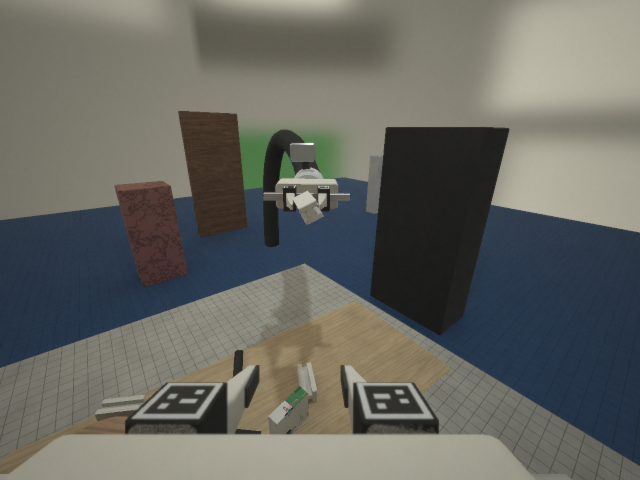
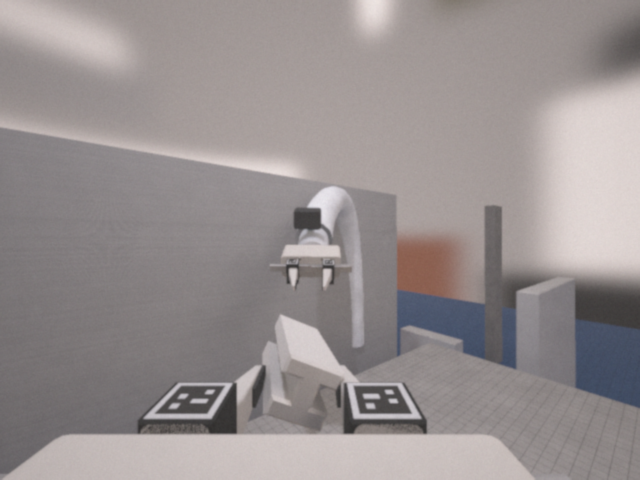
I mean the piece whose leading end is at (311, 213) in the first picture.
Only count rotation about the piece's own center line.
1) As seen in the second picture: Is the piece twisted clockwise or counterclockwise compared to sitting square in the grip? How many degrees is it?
clockwise, 25°

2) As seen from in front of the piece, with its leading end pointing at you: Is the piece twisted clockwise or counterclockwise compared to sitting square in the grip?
counterclockwise

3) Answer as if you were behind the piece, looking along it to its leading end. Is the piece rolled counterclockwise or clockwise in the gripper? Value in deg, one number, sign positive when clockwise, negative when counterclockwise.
25

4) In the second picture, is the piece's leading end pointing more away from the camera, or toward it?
away

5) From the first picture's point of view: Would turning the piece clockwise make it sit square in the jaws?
yes
